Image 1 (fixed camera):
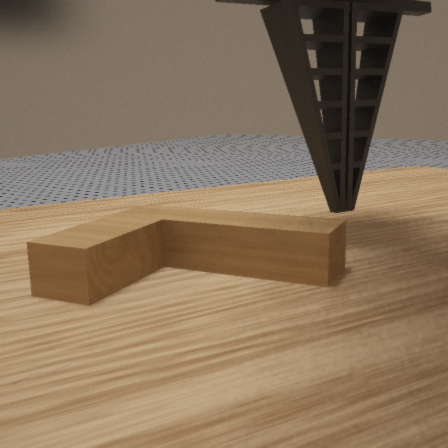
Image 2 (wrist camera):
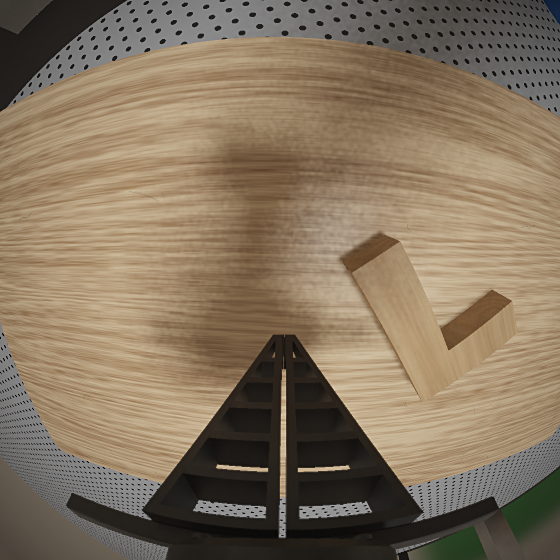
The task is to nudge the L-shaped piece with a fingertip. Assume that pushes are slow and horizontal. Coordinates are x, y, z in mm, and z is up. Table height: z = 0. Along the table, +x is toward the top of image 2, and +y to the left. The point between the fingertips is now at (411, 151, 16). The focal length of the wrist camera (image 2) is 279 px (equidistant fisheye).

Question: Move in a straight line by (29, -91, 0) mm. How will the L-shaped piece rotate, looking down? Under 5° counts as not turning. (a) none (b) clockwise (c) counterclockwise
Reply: b
